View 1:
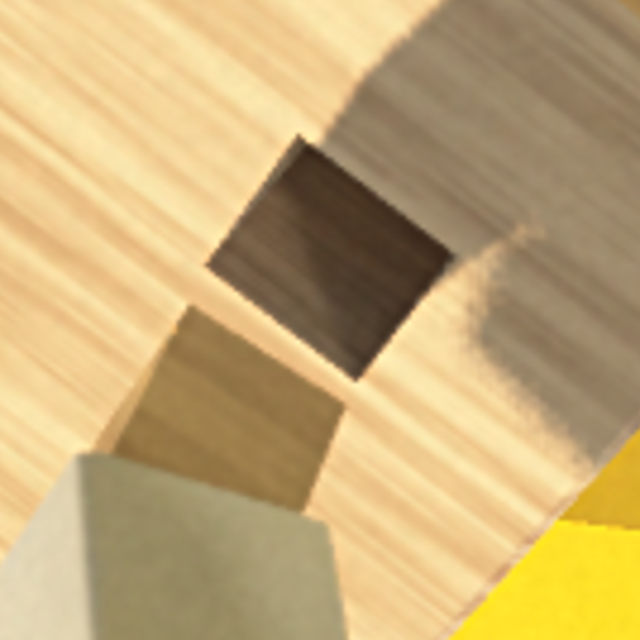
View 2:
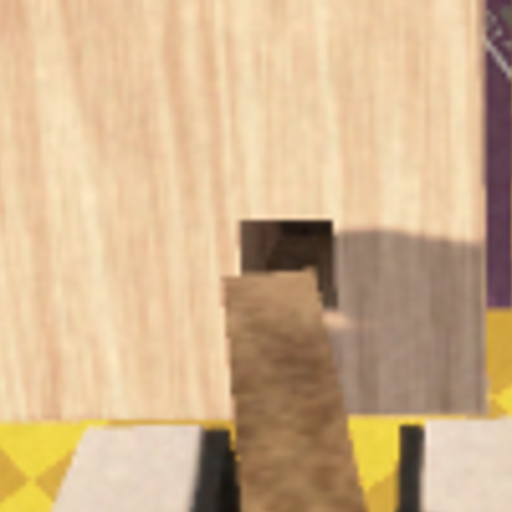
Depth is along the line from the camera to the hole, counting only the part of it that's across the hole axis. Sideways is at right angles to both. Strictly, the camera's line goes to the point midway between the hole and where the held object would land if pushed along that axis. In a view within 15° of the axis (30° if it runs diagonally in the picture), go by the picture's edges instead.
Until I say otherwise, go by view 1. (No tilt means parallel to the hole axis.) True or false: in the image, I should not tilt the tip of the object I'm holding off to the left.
True
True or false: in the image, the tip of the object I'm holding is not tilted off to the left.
False
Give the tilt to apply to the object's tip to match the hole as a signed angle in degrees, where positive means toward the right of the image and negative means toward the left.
+6°
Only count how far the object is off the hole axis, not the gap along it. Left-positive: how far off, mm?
-1 mm
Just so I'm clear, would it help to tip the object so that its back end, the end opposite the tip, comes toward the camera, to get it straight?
No
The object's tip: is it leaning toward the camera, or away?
away
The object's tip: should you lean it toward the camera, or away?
toward
